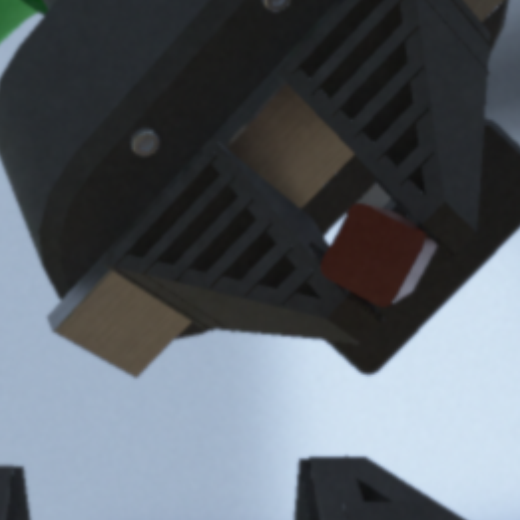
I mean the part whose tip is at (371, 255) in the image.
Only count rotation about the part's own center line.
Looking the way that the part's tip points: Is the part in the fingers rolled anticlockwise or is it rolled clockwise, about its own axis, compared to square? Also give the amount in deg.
Clockwise, 17 degrees
